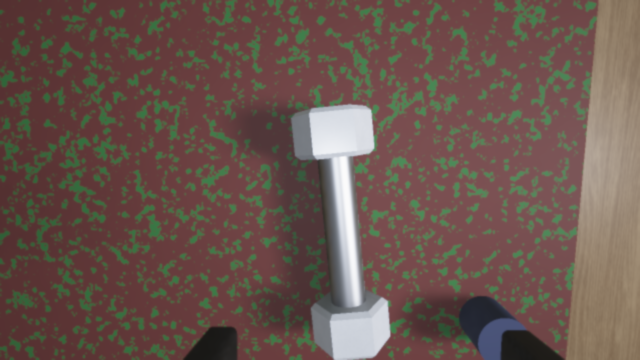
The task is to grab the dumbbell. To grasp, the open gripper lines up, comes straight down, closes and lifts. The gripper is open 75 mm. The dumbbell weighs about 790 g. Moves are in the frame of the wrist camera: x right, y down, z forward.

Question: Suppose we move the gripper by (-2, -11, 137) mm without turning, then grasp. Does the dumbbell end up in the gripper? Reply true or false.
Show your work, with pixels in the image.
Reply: Open fingertips: (279, 237) and (395, 237)
Their height above the table: 37 mm
Way in: clear.
Between the pads: nothing. They close 2 mm short of it.
Answer: false
